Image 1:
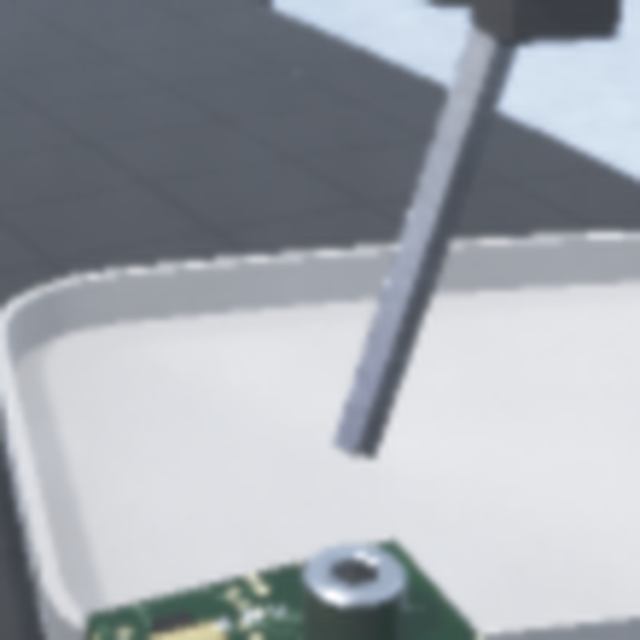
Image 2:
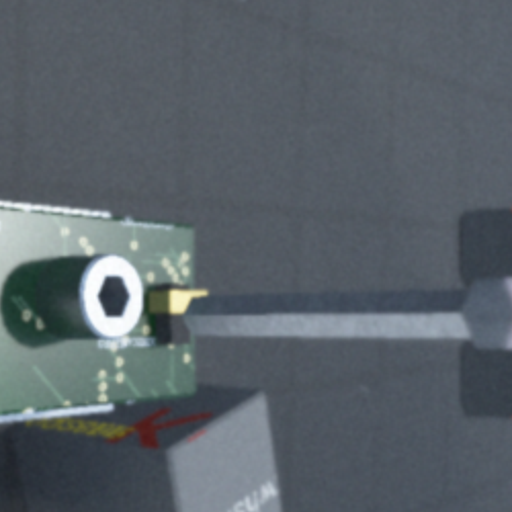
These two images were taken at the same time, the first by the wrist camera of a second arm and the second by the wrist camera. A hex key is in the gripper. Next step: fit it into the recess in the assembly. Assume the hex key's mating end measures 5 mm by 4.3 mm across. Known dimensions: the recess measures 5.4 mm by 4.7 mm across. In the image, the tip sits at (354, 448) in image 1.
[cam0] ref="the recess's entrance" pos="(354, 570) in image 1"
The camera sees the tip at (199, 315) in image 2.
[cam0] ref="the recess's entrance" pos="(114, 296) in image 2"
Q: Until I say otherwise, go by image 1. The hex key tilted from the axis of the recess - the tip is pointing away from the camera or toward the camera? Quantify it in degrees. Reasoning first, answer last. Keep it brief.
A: If it were straight, the hex key would be seen about 59° from end-on
It's seen about 68° from end-on
Its tail end leans 68 - 59 = 9° away from the camera, so its tip points toward the camera
Final answer: Toward, 9 degrees

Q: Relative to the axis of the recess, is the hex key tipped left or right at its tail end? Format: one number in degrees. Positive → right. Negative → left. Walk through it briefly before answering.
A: Tip at (354, 448)
30 mm back along its center line: (454, 154)
If it were straight, that would be at (369, 153)
The difference has a component of 86.3 px right
At about 11.55 px/mm, that's 86.3 / 11.55 = 7.5 mm
Its tail end leans asin(7.5 / 30) = 14° that way, so its tip points left
Final answer: 14

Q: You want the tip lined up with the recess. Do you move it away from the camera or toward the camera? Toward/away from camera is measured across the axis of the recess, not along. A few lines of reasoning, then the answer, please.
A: Image 1: tip at (354, 448), recess at (354, 570)
Image 2: tip at (199, 315), recess at (114, 296)
Let g be the gap along the axis, d the offset away from image 1's camera, and s the offset to the right in image 1
s ≈ -0.7 mm
In image 1 it looks 11.5 mm out along the axis: 0.82 g + 0.57 d = 11.5
In image 2 it looks 2.3 mm across the axis (down is positive): 0.86 d - 0.51 s = 2.3
Solving: g = 12.5 mm, d = 2.3 mm
Final answer: Toward

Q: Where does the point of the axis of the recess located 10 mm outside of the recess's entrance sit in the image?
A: (359, 483)

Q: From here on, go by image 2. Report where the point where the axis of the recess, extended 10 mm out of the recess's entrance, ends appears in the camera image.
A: (184, 294)

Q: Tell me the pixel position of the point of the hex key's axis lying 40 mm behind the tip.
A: (465, 313)

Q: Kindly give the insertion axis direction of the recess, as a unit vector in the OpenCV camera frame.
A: [-0.92, 0.01, 0.39]

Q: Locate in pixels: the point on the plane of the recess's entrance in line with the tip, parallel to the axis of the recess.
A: (111, 316)

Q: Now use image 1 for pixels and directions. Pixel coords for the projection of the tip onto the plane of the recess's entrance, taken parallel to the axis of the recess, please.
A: (348, 556)
